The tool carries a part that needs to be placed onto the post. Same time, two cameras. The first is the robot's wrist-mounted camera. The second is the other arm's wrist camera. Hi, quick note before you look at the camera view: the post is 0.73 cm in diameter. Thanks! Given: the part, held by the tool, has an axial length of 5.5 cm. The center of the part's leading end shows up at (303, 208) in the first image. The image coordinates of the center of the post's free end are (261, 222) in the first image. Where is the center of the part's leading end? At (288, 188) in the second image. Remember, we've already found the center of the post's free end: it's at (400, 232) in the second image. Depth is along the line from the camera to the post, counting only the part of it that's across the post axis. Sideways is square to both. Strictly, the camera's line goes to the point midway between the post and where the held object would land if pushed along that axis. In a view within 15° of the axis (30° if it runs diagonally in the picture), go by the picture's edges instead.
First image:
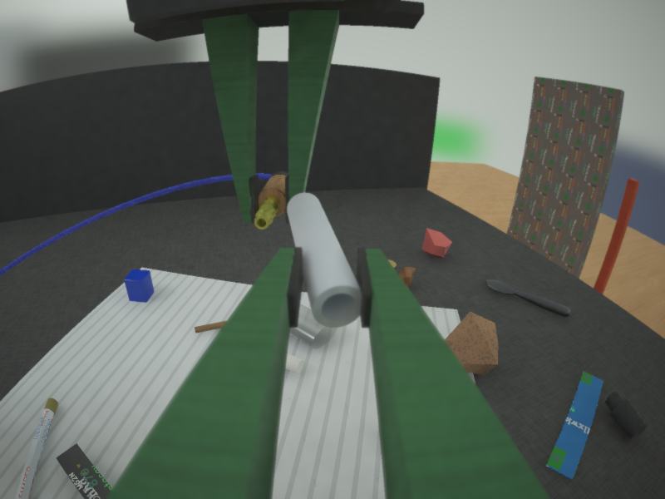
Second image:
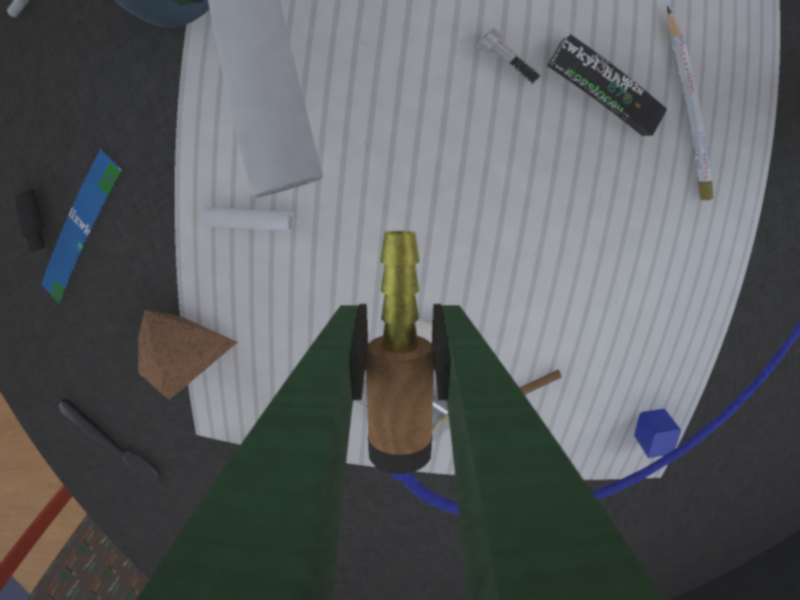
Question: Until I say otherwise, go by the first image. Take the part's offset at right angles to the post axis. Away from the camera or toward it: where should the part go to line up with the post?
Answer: Away from it

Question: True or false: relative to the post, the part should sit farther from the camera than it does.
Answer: True

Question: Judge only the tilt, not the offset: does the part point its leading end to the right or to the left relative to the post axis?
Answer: Left
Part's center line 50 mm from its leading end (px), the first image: (334, 294)
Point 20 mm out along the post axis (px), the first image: (249, 246)
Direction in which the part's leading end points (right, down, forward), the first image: [-0.21, -0.49, 0.85]
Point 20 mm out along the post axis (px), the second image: (400, 122)
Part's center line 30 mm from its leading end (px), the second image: (248, 21)
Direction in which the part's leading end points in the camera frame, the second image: [0.24, 0.93, 0.26]
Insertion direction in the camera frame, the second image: [0.00, 0.95, 0.31]
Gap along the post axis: 9.1 mm
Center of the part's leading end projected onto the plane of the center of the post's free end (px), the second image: (290, 243)
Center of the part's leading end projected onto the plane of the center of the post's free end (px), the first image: (306, 199)

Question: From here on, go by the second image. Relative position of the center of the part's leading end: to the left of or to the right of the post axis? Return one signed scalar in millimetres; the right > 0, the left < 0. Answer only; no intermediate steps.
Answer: -18.8

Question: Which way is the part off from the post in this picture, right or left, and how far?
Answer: Left, 18.8 mm
